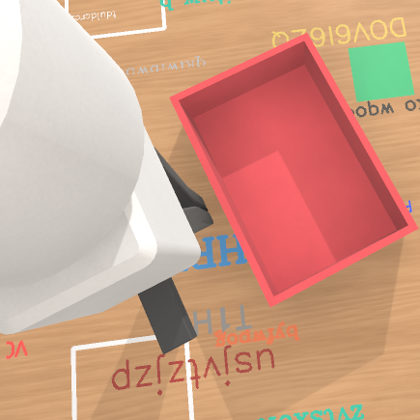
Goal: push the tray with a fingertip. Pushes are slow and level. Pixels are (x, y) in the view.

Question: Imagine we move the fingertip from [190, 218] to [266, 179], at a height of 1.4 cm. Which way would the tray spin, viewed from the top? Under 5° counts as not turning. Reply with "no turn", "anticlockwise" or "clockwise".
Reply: no turn
